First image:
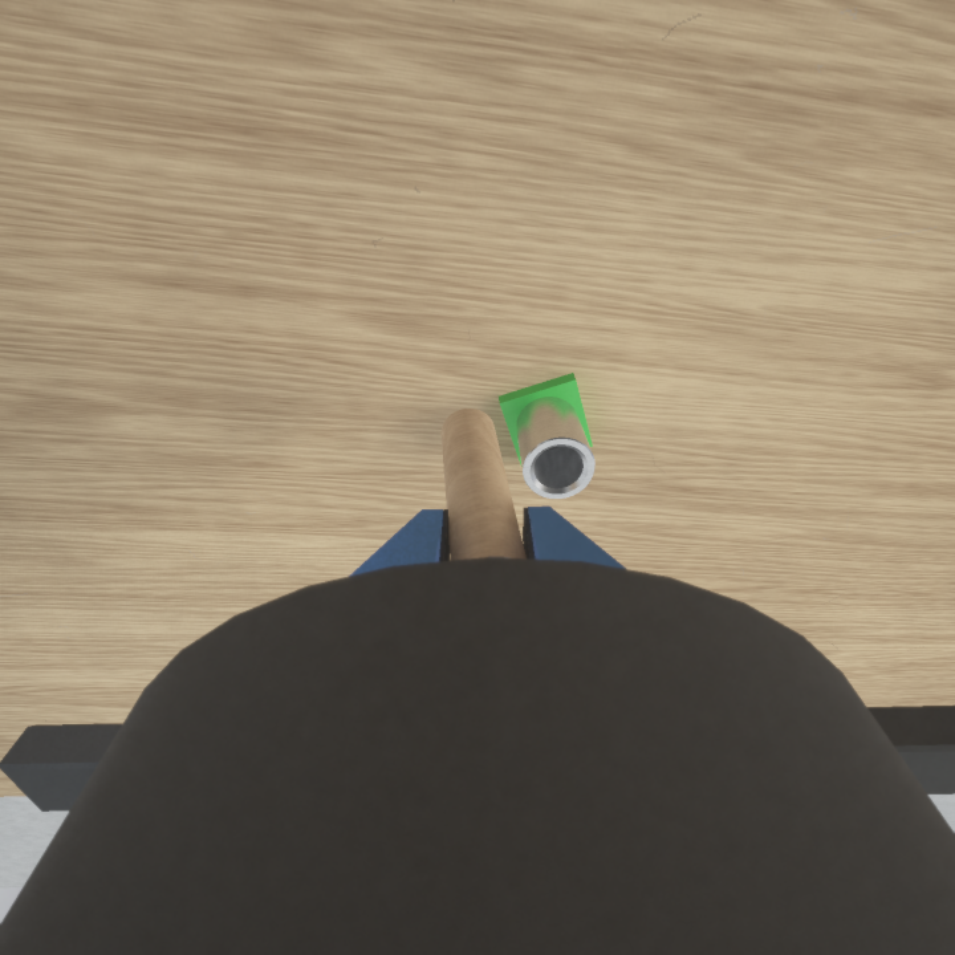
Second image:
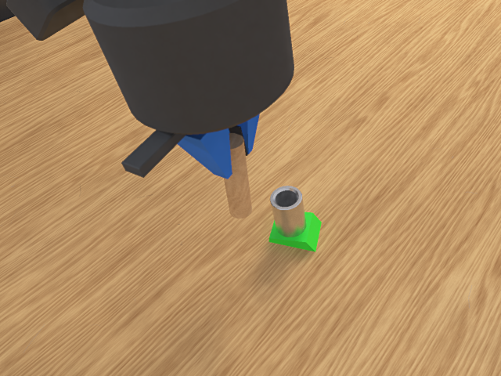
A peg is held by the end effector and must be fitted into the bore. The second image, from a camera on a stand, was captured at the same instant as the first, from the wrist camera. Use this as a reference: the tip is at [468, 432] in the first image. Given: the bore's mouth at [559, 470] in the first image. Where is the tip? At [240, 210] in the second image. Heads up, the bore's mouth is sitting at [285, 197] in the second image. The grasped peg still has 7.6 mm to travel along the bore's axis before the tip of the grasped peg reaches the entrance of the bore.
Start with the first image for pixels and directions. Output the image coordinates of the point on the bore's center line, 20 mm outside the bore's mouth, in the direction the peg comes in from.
[569, 507]

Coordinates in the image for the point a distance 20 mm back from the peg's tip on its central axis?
[474, 472]

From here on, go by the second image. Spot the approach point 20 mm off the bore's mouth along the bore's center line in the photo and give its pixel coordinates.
[281, 176]

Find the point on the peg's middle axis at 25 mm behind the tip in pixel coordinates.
[236, 182]

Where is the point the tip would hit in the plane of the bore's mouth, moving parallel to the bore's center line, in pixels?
[243, 217]

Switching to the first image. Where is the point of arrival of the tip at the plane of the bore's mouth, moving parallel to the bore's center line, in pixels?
[468, 420]

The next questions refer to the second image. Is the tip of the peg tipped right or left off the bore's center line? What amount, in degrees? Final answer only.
6.1° left

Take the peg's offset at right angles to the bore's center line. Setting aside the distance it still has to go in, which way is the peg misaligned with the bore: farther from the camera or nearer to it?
Nearer

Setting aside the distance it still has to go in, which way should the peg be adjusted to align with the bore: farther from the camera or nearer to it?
Farther
